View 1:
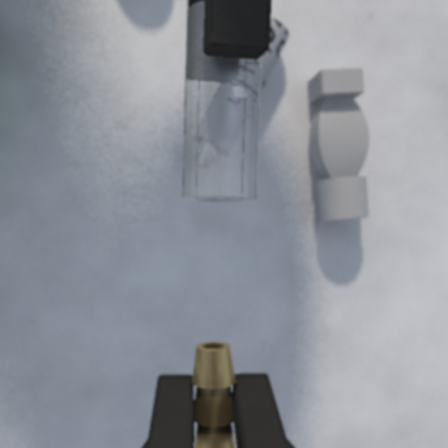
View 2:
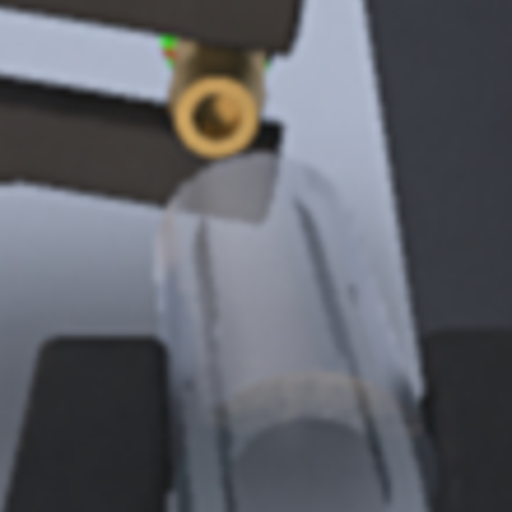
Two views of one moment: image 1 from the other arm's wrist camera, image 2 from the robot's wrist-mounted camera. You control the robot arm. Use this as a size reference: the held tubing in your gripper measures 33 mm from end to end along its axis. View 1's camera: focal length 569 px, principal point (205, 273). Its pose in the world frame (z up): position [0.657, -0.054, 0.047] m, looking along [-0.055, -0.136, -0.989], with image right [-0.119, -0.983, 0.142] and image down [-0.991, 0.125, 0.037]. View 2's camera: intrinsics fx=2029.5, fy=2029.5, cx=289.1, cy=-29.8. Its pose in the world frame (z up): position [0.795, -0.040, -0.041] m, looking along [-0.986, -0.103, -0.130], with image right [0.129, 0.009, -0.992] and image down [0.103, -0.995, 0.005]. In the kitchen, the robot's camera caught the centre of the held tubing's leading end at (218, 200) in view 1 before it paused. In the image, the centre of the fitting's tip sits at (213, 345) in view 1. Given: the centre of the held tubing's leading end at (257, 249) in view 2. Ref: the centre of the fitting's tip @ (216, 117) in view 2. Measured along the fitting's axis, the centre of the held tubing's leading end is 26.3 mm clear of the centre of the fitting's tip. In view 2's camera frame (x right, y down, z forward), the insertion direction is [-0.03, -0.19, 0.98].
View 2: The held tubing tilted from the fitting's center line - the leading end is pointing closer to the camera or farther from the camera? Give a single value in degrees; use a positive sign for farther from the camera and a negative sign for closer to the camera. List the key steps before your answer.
If it were straight, the held tubing would be seen about 19° from end-on
It's seen about 22° from end-on
Its rear end leans 22 - 19 = 3° farther from the camera, so its leading end points closer to the camera
Answer: -3

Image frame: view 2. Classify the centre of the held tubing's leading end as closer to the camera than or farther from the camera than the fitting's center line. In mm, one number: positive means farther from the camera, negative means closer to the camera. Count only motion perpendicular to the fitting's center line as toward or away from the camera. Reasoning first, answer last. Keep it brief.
View 2: leading end at (257, 249), fitting at (216, 117)
View 1: leading end at (218, 200), fitting at (213, 345)
Let g be the gap along the axis, d the offset away from view 2's camera, and s the offset to the right in view 2
s ≈ 2.9 mm
In view 2 it looks 8.6 mm out along the axis: 0.26 g + 0.96 d - 0.03 s = 8.6
In view 1 it looks 26.2 mm out along the axis: 0.96 g + 0.04 d + 0.26 s = 26.2
Solving: g = 26.4 mm, d = 1.9 mm
Answer: +1.9

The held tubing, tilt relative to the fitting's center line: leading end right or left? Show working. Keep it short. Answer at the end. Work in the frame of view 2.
Leading end at (257, 249)
30 mm back along its center line: (302, 466)
If it were straight, that would be at (262, 437)
The difference has a component of 39.7 px right
At about 19.27 px/mm, that's 39.7 / 19.27 = 2.1 mm
Its rear end leans asin(2.1 / 30) = 4° that way, so its leading end points left
Answer: Left
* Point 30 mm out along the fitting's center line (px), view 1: (210, 179)
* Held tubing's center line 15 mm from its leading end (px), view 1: (221, 116)
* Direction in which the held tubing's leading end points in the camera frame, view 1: [-0.03, 1.00, 0.07]
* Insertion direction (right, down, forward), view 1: [0.02, 0.99, 0.14]
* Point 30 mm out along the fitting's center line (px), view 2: (212, 239)
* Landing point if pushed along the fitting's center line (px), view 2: (253, 141)
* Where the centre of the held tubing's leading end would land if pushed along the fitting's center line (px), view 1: (220, 341)

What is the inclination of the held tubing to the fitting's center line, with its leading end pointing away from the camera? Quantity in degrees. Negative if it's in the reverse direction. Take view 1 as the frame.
-4

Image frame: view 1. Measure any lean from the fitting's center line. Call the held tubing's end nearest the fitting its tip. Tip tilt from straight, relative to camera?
4° toward the camera.

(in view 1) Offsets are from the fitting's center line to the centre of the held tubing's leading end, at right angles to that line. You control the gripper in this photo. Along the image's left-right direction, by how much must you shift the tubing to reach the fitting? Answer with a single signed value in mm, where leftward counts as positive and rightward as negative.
+1.4 mm

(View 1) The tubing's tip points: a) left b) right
a

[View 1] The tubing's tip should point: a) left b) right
b
